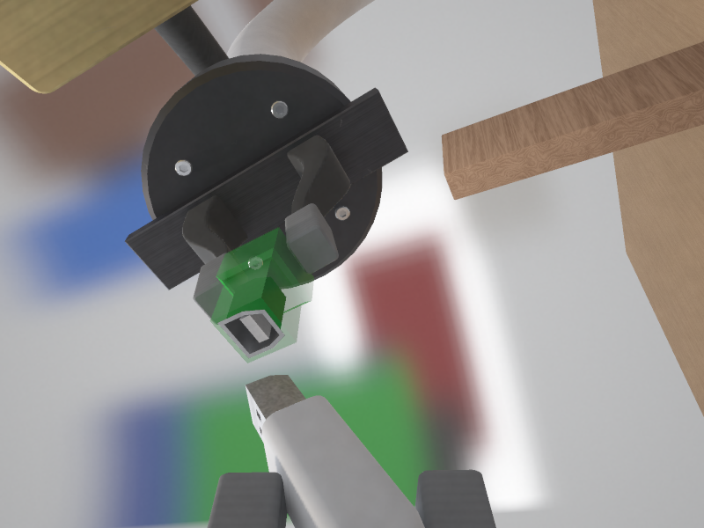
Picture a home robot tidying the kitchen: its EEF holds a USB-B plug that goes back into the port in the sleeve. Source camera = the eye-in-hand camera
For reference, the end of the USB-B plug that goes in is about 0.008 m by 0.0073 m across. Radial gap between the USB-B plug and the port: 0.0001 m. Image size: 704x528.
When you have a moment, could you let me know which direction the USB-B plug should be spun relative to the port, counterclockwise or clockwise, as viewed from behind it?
Counterclockwise

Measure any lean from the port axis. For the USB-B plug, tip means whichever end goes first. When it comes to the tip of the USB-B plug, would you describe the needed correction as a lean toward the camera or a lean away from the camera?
Toward

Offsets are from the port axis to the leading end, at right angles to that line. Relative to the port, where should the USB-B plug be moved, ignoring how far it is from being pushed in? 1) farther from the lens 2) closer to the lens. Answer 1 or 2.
2

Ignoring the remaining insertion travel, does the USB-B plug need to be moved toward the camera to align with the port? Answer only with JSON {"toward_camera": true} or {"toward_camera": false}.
{"toward_camera": true}

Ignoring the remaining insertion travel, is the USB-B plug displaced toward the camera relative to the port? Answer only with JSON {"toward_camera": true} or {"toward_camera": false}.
{"toward_camera": false}

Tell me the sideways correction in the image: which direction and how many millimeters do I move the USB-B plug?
Left, 4.9 mm

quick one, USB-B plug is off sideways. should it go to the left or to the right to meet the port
to the left

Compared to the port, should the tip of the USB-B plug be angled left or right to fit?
Right.

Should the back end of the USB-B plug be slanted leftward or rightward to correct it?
It should be slanted leftward.
